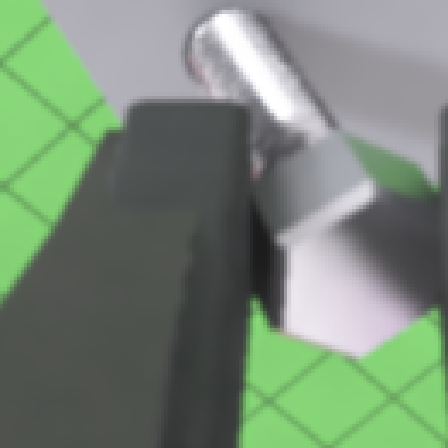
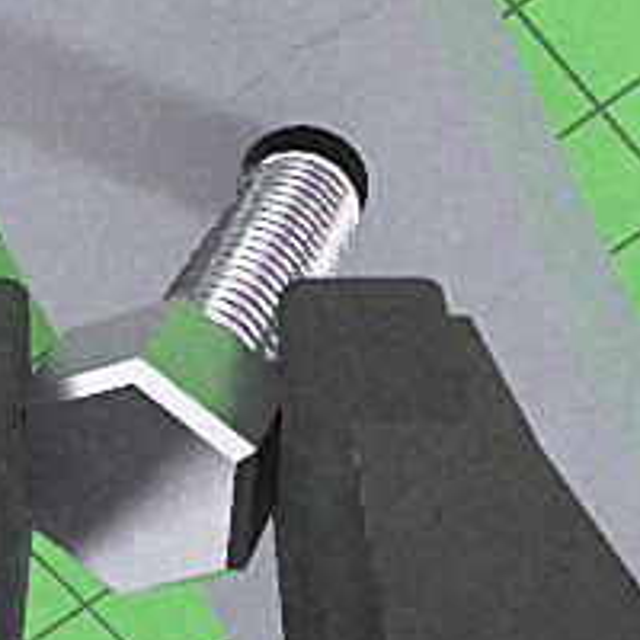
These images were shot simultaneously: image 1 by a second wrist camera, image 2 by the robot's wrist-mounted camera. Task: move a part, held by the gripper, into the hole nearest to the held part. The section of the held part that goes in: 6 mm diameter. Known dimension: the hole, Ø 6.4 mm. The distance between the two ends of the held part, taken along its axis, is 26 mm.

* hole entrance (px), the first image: (233, 53)
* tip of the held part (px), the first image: (233, 48)
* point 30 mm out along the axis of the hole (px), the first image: (262, 343)
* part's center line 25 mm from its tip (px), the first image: (360, 268)
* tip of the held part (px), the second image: (301, 204)
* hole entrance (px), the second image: (302, 185)
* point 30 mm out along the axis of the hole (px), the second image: (263, 553)
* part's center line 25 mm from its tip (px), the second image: (133, 477)
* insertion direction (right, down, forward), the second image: [0.11, -0.40, 0.91]
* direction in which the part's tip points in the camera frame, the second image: [0.32, -0.37, 0.87]
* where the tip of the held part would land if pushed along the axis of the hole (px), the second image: (302, 198)
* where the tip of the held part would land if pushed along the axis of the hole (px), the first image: (232, 43)
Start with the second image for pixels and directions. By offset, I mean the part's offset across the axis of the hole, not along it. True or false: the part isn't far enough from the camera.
False
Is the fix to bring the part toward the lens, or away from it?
Toward the lens, 0.7 mm.
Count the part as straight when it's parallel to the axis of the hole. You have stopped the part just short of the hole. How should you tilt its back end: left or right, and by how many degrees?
Right, 12°
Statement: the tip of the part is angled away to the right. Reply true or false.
true
